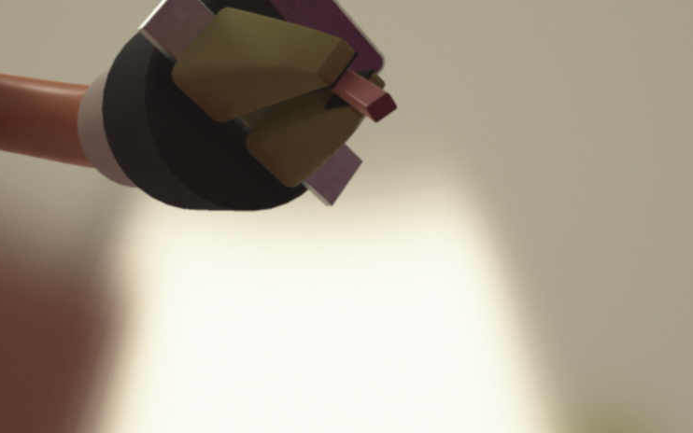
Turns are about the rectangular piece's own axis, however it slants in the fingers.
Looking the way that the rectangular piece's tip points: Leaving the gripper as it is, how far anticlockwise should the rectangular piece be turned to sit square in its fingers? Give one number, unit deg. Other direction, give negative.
-12
